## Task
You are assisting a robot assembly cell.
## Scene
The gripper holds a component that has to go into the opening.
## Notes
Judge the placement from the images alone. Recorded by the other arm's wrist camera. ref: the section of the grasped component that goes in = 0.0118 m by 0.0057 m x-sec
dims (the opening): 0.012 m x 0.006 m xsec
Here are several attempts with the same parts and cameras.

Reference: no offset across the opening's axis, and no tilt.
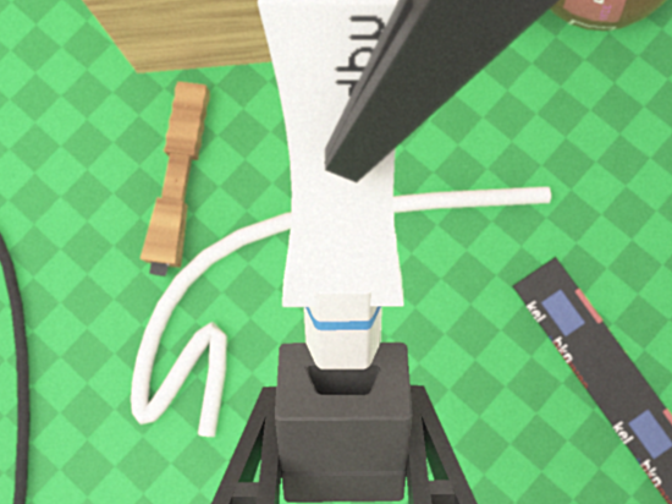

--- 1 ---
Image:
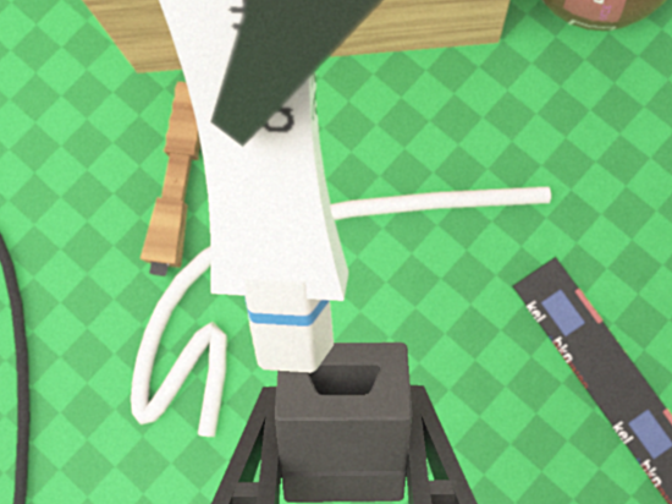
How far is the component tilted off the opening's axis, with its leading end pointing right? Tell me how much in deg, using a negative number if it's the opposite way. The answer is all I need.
2.6

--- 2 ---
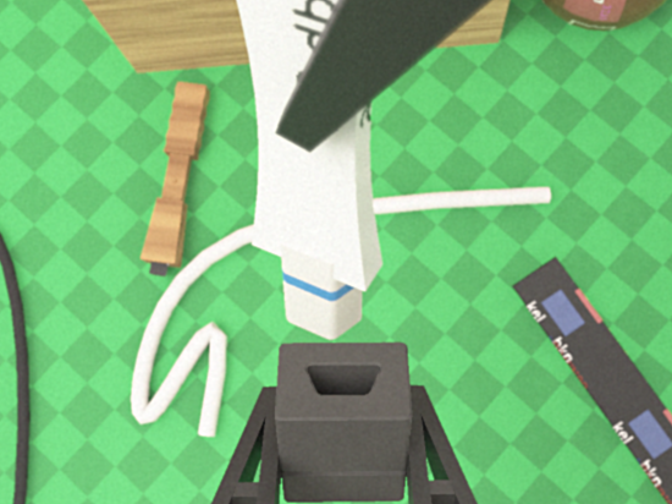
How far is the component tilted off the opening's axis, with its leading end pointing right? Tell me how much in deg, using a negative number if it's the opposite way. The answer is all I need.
-0.4

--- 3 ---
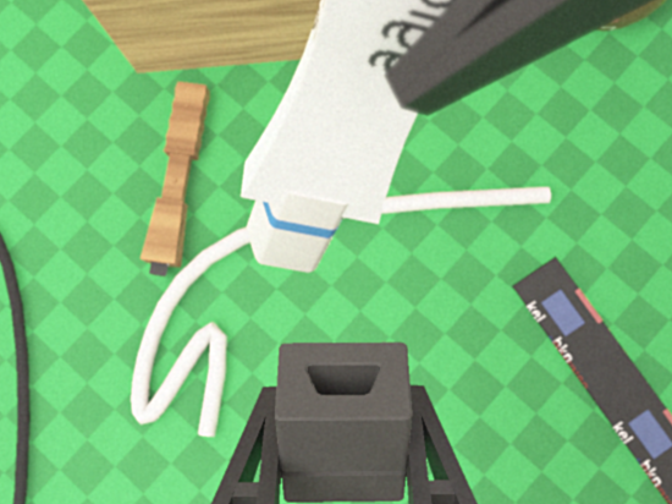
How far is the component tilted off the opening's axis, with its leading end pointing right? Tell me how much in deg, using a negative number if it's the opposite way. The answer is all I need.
-15.3

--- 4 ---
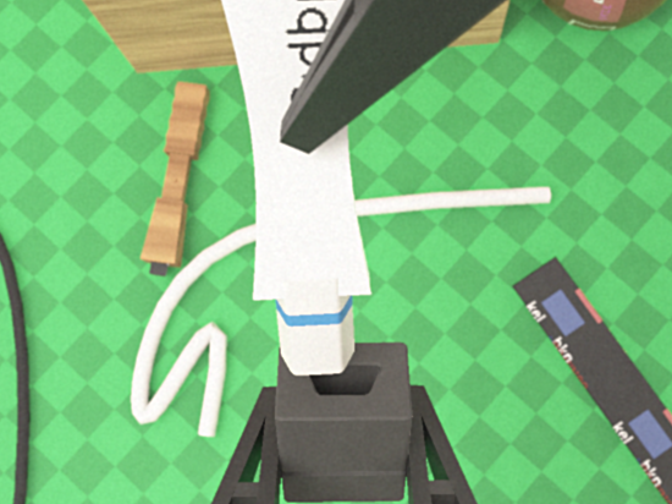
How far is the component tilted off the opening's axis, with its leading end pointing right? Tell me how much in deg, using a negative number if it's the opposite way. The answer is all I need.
2.0

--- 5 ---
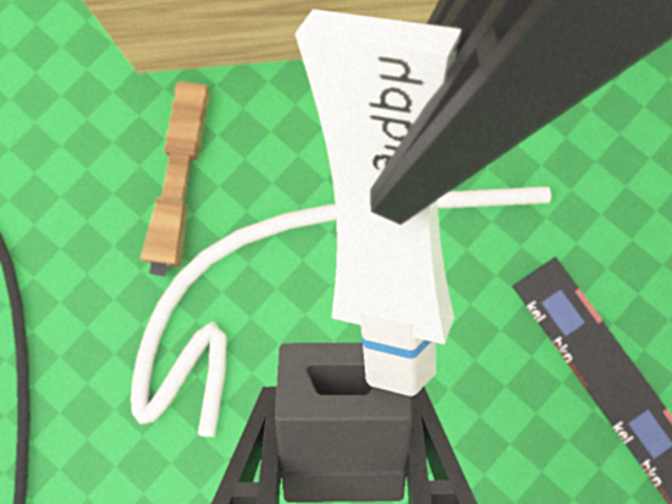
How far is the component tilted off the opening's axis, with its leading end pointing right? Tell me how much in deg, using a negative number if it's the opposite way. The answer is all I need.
4.2

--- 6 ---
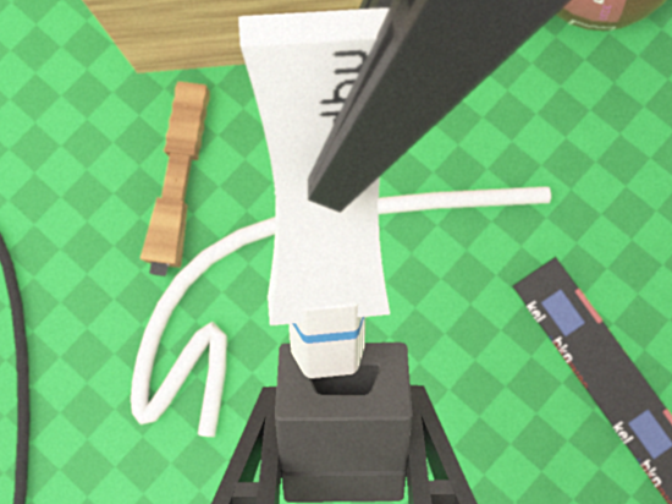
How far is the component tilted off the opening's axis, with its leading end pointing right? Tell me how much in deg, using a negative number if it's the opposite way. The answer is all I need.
-0.2

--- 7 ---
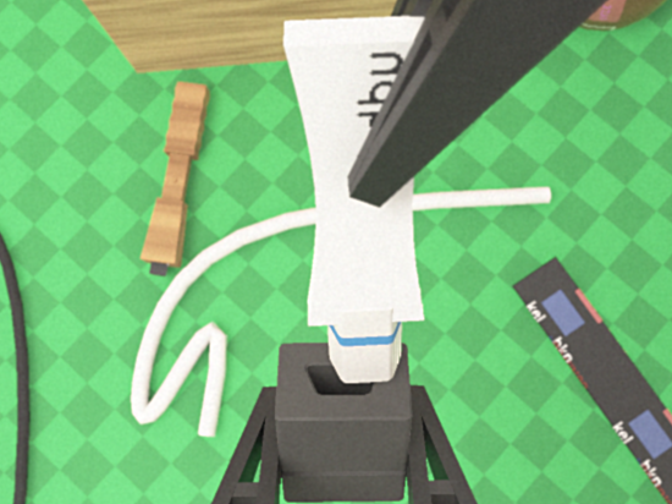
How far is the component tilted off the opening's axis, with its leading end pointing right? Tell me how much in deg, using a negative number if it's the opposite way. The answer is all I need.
1.4
